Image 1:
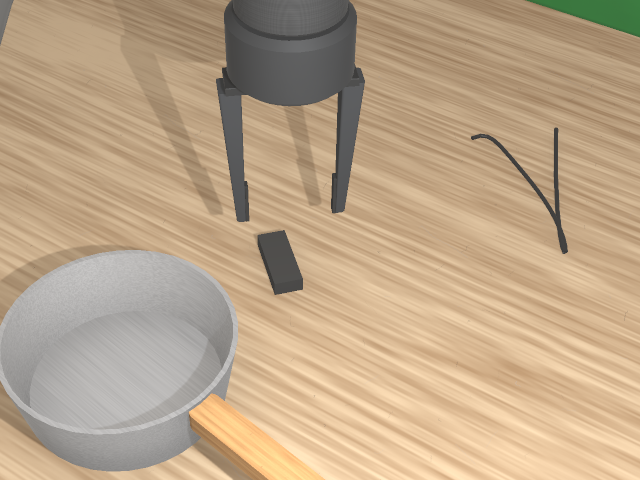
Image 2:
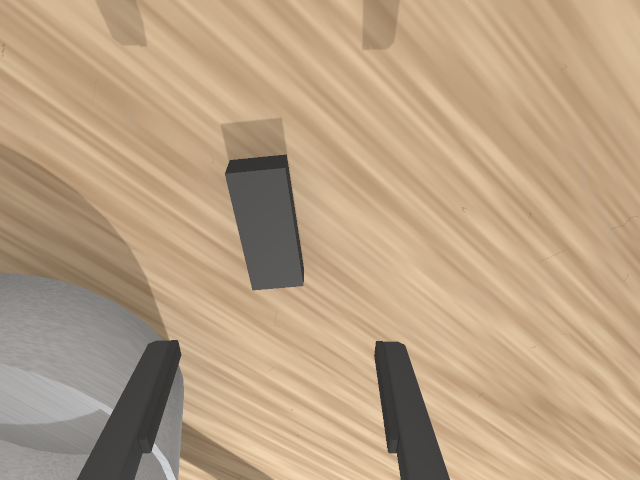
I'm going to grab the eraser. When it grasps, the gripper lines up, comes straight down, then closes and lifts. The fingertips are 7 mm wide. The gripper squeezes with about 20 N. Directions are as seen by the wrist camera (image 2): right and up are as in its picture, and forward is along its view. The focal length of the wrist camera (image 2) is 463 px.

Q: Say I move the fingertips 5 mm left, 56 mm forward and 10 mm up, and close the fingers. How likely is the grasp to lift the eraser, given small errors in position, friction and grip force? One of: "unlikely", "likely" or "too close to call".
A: unlikely
